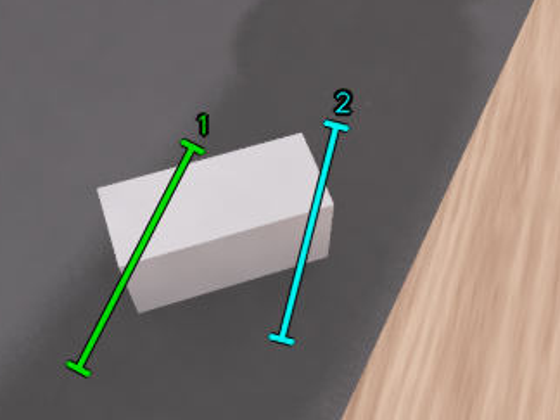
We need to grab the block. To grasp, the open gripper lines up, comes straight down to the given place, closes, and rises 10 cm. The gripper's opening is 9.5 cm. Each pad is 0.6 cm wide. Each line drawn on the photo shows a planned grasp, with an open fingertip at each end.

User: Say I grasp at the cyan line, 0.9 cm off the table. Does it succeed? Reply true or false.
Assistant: false
